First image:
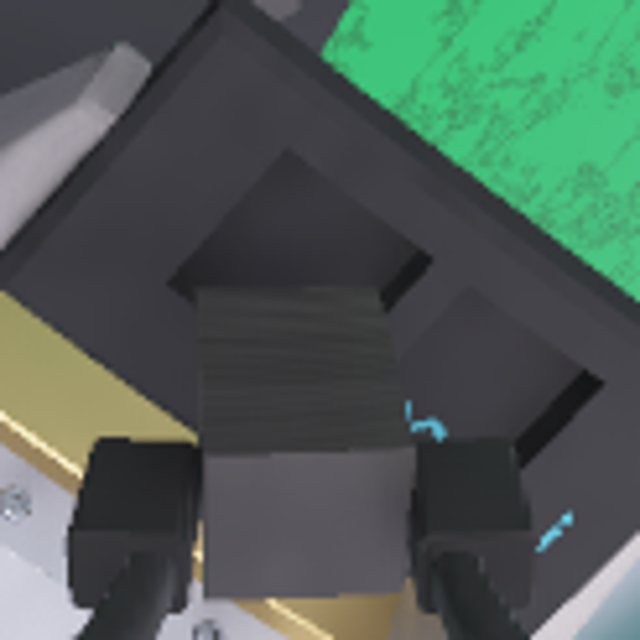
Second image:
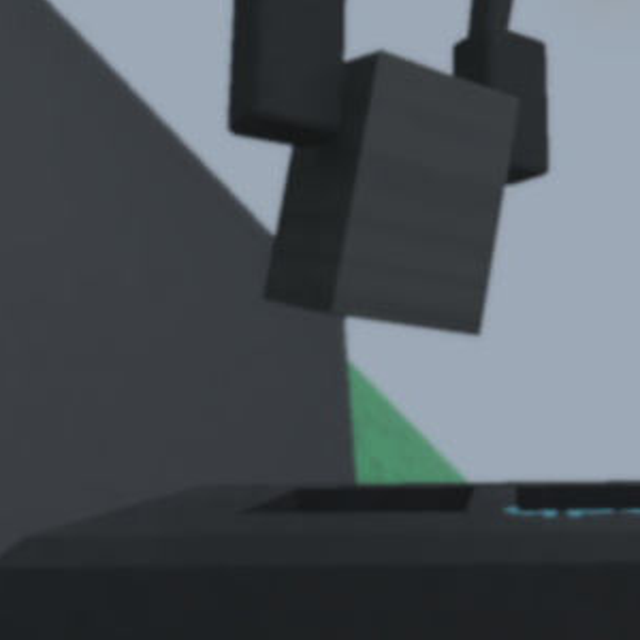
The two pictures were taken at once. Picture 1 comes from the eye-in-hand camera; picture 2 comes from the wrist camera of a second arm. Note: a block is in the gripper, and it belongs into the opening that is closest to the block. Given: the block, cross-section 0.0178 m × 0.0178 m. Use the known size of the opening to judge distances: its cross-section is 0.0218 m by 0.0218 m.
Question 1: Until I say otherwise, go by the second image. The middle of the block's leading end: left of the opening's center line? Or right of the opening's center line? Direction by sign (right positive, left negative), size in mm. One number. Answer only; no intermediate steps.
-0.5
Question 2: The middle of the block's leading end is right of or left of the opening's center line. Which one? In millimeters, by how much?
left, 0.5 mm
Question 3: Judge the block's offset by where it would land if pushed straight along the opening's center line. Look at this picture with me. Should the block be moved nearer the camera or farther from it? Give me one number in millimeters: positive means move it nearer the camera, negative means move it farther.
-2.2 mm
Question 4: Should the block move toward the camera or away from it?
away
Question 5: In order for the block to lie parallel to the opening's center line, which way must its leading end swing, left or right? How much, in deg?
right, 9.3 deg
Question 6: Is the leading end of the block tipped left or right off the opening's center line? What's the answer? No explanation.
left
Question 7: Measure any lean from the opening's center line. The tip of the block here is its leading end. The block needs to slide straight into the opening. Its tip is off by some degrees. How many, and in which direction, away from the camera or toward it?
6.6 degrees, away from the camera.
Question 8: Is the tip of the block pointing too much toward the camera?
No
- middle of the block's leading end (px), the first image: (285, 358)
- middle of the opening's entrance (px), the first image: (300, 273)
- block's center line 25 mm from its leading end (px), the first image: (306, 520)
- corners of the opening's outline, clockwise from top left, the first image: (286, 146), (436, 260), (312, 391), (165, 283)
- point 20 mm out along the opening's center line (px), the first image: (299, 346)
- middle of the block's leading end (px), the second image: (368, 317)
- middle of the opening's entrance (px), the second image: (370, 498)
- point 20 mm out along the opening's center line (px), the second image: (373, 313)
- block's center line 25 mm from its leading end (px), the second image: (408, 97)
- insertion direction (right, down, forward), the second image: [0.01, 0.98, -0.19]
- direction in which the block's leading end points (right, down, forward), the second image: [-0.16, 0.98, -0.10]
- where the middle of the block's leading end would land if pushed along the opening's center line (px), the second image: (366, 501)
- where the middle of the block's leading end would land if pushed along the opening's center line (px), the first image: (287, 286)
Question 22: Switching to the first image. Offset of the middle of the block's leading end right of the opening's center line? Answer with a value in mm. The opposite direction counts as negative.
-1.5
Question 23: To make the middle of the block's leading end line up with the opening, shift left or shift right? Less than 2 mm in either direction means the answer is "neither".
neither
